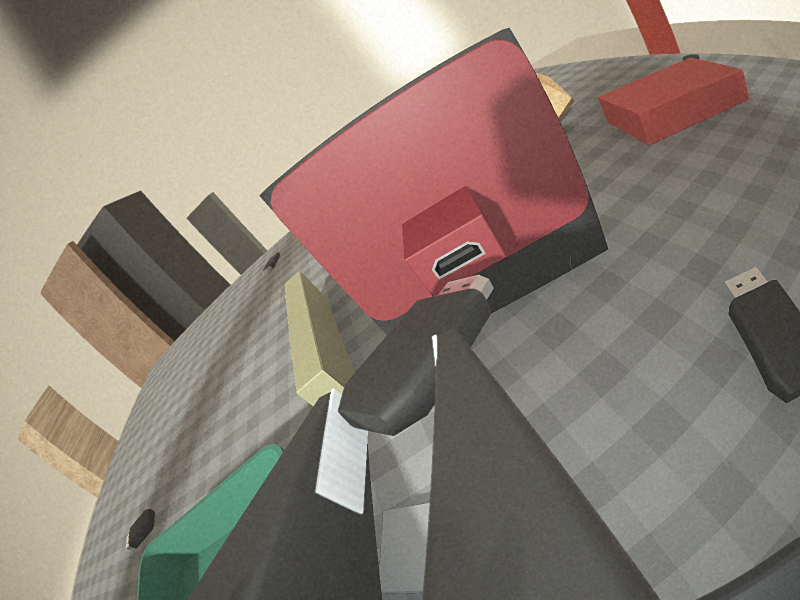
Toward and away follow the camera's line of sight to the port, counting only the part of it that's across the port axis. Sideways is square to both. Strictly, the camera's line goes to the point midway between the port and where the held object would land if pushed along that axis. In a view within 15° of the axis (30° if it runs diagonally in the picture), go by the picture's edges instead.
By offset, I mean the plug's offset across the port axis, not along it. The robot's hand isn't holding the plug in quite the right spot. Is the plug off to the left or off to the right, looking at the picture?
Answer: It's off to the right.
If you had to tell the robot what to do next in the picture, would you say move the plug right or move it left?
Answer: I'd say move it left.
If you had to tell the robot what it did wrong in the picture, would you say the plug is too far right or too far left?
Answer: I'd say it's too far right.
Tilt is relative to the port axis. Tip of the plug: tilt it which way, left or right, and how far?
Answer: 33.7° to the left
